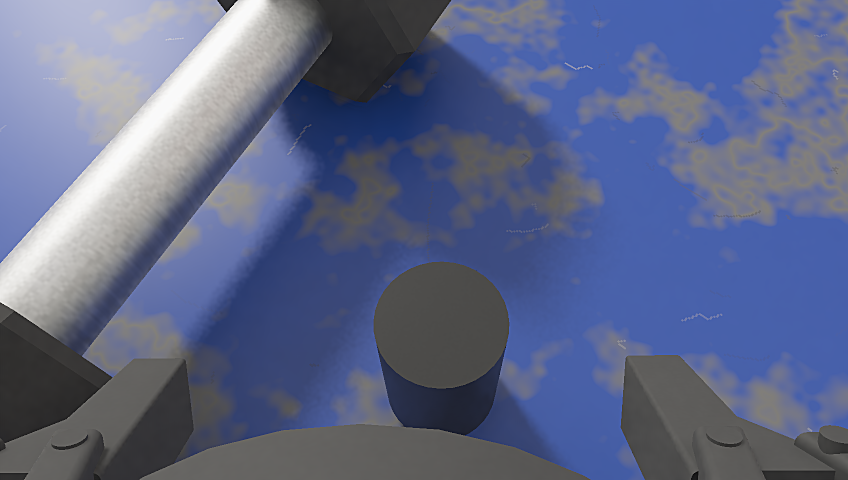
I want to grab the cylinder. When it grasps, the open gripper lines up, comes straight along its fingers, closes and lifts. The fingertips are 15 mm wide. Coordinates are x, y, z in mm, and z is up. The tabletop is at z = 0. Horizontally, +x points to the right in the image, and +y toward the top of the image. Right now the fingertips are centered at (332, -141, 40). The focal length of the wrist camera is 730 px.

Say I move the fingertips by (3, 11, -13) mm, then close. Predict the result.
It's held firmly, and lifts cleanly.
